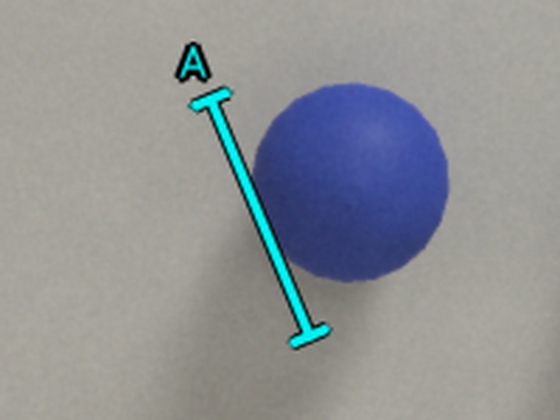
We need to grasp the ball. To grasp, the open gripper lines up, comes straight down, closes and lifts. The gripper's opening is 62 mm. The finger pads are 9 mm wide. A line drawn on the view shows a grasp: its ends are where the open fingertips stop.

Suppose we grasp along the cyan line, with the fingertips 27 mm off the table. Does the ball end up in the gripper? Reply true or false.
false
